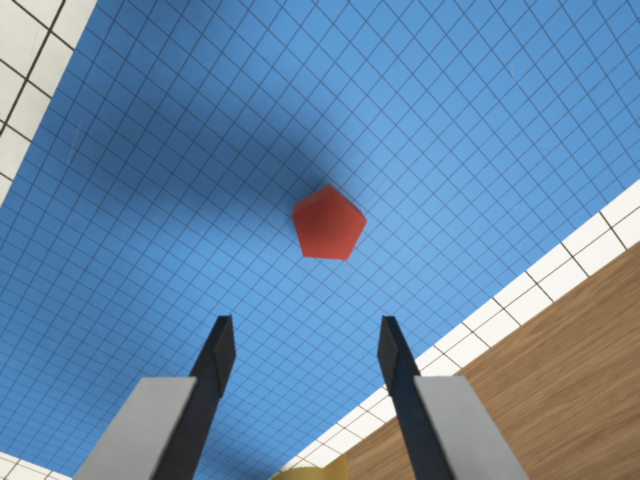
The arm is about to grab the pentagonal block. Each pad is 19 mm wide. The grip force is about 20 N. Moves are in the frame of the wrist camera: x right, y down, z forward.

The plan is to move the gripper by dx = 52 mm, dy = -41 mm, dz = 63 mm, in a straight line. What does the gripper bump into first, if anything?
The pentagonal block

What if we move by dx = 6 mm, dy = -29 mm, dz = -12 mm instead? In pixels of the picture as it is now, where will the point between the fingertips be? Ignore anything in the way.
(323, 263)

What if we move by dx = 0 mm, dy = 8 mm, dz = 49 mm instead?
(311, 320)

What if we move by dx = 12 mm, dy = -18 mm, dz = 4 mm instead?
(338, 286)

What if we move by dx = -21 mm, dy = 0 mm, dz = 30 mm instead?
(267, 314)

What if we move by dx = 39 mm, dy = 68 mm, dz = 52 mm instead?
(380, 423)

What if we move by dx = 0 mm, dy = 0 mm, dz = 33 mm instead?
(310, 312)

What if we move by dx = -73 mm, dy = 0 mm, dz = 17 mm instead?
(143, 322)

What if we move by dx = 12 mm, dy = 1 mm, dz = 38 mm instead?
(333, 312)
